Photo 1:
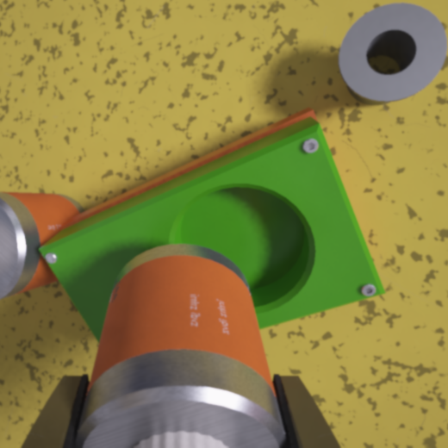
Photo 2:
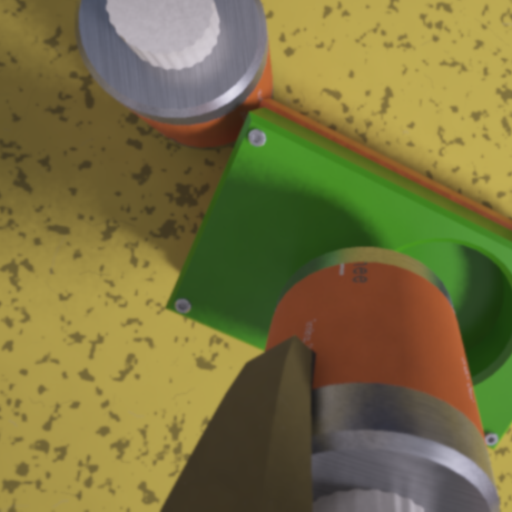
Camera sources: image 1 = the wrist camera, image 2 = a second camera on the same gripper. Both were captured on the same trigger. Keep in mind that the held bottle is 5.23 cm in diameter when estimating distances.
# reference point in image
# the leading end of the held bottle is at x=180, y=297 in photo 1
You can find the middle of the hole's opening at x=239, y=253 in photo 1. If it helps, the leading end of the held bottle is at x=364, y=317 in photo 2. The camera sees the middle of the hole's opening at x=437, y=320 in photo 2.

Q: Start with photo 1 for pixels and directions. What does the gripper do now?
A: Tilt the held bottle's back end 12° to the left and 6° toward the viewer, pivoting on its leading end. Shift the held bottle 0.0183 m to the right and 0.0175 m toward the viewer. Then guide it straight in.
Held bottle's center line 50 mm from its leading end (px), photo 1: x=180, y=424
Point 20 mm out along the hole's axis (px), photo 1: x=237, y=278
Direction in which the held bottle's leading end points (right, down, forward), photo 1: [0.00, -0.48, 0.88]
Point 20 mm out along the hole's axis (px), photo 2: x=447, y=353
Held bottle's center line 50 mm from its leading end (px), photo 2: x=363, y=480
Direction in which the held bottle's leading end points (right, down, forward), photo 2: [0.00, -0.48, 0.88]
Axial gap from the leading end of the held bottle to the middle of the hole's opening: 0.0135 m
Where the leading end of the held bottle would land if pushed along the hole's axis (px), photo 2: x=364, y=297
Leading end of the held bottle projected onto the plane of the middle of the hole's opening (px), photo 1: x=186, y=280
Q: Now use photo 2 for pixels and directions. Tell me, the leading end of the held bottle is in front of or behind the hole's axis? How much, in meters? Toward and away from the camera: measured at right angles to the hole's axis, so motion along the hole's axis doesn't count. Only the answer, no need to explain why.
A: In front, 0.0122 m
